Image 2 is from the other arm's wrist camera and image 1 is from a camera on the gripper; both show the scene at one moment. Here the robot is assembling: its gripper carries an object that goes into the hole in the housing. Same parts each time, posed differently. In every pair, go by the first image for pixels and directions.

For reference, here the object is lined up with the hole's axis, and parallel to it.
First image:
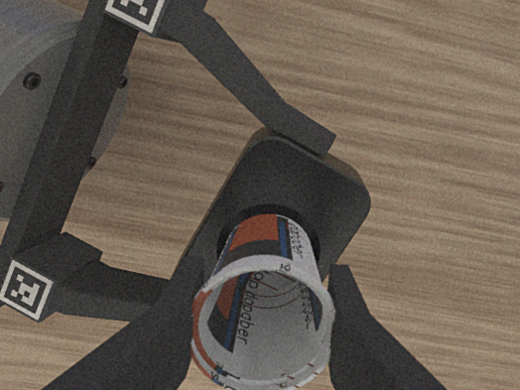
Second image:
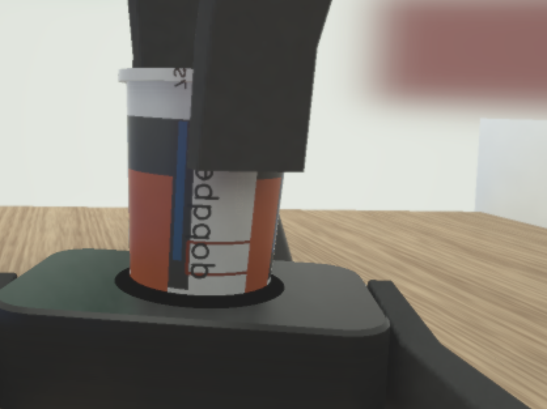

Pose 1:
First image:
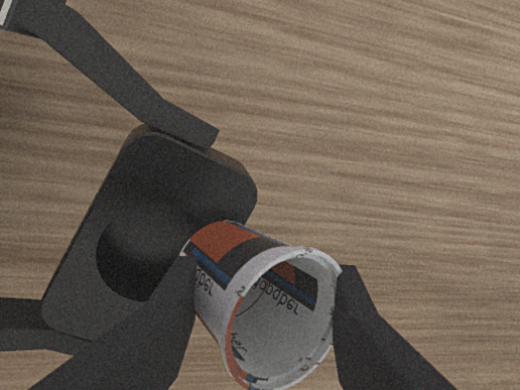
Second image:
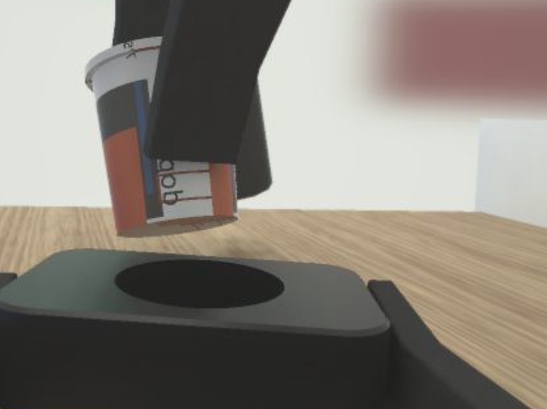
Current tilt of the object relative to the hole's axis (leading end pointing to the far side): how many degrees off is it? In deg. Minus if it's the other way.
1.4
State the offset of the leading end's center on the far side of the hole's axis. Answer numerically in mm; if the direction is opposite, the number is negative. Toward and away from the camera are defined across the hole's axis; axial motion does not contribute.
3
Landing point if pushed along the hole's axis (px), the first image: [216, 254]
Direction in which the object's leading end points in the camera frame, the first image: [-0.62, -0.17, 0.77]

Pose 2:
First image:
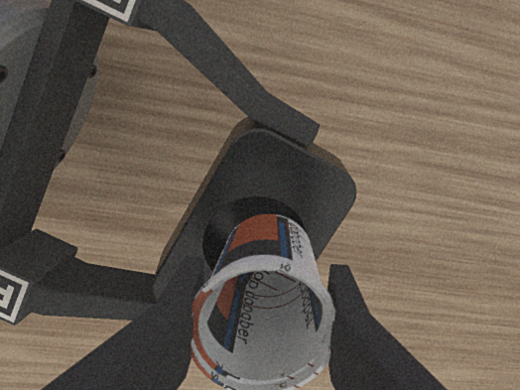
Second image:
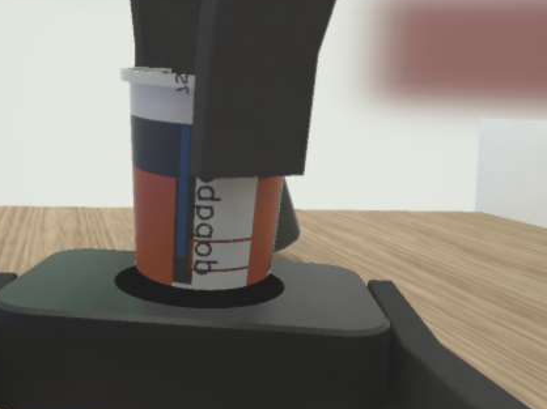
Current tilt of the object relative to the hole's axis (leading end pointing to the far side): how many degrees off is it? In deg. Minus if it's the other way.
3.0
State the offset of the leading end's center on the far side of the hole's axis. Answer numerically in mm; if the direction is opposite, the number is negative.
3
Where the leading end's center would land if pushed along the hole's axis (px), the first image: [268, 250]
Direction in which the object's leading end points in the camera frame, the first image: [-0.06, -0.27, 0.96]

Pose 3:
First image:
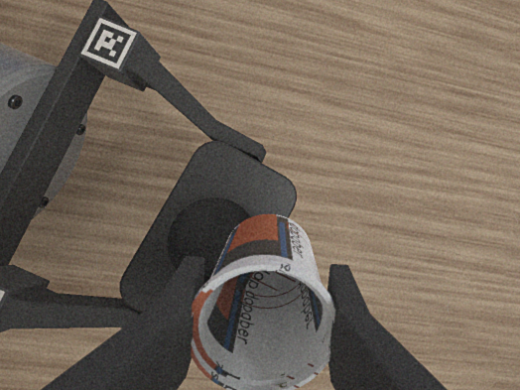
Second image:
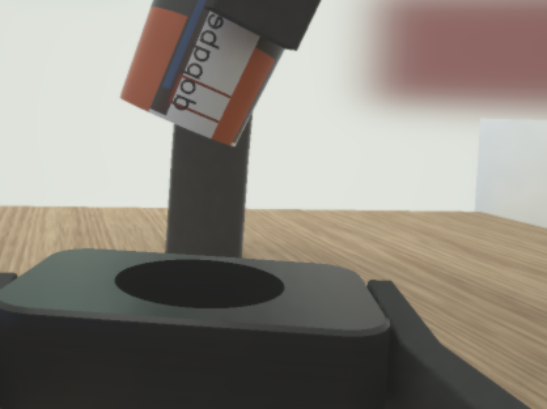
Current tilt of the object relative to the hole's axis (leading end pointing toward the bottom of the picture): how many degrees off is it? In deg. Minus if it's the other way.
-18.0
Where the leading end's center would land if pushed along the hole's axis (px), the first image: [258, 240]
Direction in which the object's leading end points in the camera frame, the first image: [-0.06, -0.27, 0.96]

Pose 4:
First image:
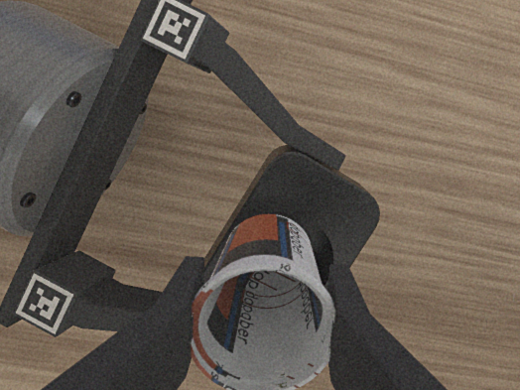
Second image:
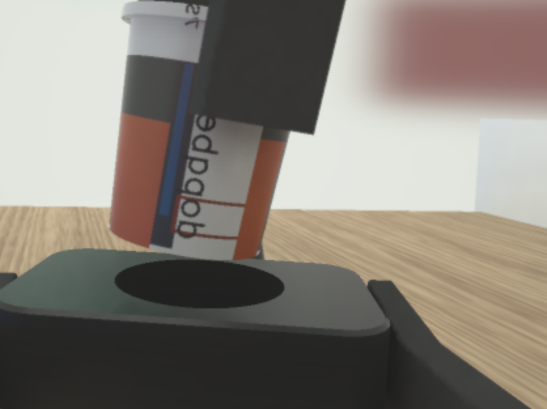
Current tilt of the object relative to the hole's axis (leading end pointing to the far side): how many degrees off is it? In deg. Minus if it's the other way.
-5.8
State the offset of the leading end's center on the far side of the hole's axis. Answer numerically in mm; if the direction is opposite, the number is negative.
-7
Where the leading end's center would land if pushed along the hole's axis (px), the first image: [267, 242]
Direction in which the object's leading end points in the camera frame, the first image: [-0.06, -0.27, 0.96]

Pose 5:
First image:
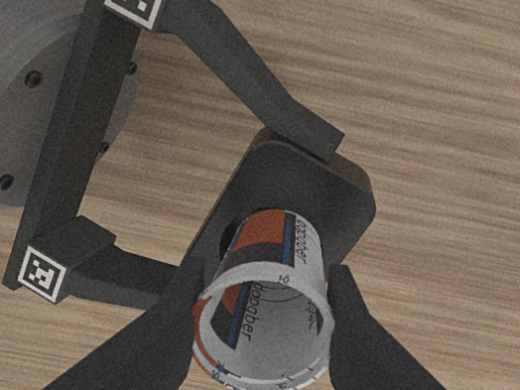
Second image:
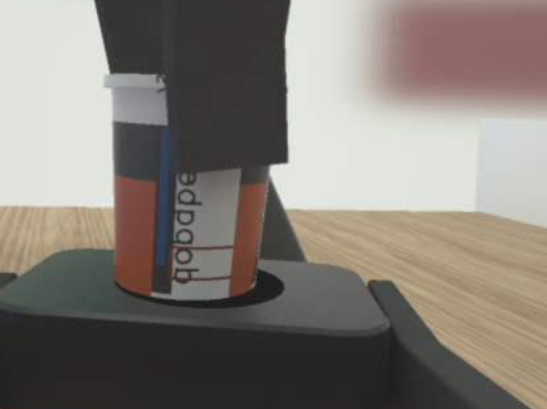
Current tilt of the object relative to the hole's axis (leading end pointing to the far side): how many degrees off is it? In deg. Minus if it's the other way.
0.0
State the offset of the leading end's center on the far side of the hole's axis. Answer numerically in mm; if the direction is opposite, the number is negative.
-2
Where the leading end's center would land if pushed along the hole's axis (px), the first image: [277, 247]
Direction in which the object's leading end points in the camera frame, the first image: [0.02, -0.36, 0.93]
